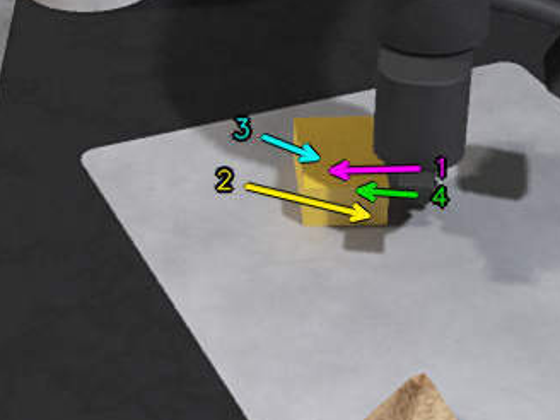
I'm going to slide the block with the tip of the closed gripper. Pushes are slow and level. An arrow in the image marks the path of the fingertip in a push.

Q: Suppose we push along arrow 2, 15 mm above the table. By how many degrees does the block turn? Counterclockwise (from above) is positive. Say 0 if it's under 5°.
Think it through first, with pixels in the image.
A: The push goes from (247, 186) to (367, 215).
In the image, it goes mostly right.
The center of mass is at (339, 169). Projected to the push's height, it's at (339, 164).
The push's line passes below the center of mass.
Pushing right, below the center of mass, turns it counterclockwise.
Answer: 42
